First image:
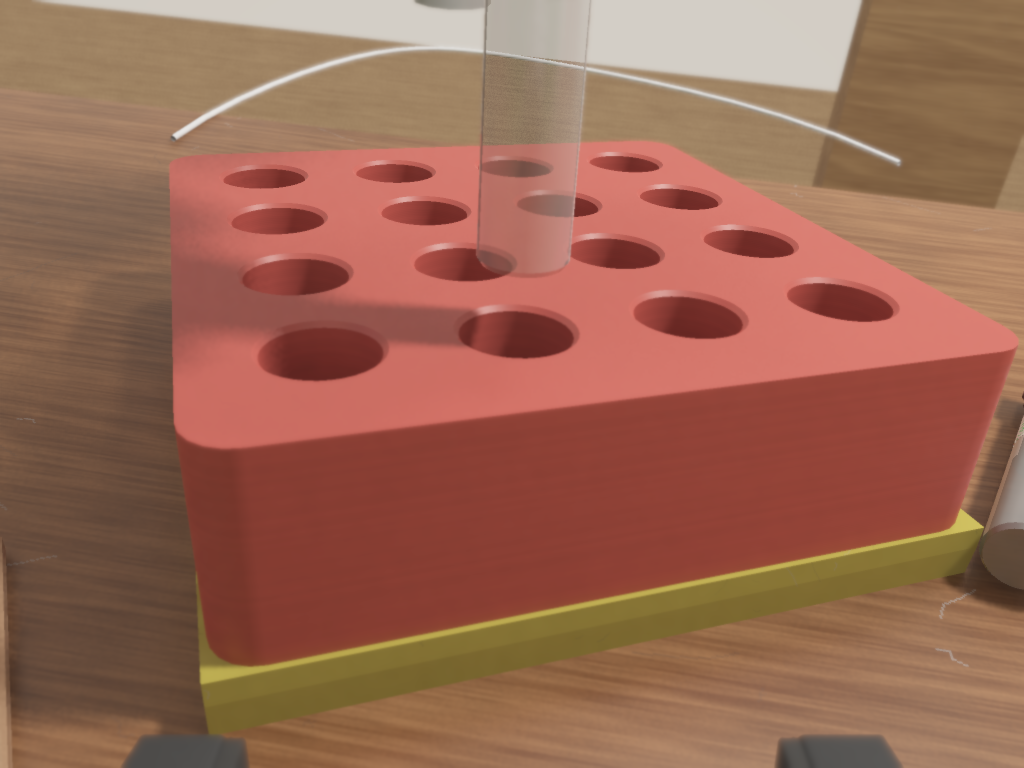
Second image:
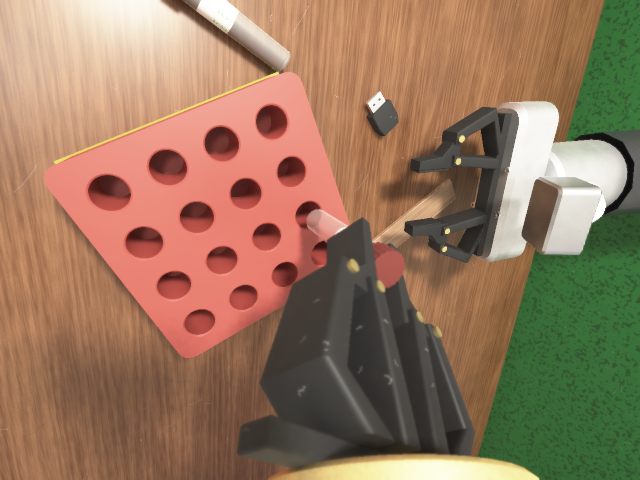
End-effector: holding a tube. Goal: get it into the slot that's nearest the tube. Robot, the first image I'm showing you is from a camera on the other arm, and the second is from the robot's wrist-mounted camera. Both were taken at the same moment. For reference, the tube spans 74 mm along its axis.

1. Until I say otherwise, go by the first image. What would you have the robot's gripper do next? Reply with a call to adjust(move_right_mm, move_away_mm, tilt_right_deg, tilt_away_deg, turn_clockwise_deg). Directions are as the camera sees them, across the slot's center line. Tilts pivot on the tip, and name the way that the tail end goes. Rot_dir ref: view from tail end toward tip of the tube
adjust(-0.3, 0.0, 0, 0, 0)
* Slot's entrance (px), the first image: (516, 329)
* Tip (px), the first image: (522, 262)
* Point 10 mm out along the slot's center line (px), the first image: (520, 268)
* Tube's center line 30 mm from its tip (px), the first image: (535, 47)
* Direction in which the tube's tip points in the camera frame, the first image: [-0.05, 0.88, 0.48]
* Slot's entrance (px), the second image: (309, 215)
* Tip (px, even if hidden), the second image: (316, 220)
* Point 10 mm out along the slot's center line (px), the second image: (315, 220)
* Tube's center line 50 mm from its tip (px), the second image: (358, 249)
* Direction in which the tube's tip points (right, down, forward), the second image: [-0.41, -0.33, 0.85]
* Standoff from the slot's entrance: 11.1 mm
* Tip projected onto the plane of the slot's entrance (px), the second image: (309, 215)
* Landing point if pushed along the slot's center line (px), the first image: (518, 330)
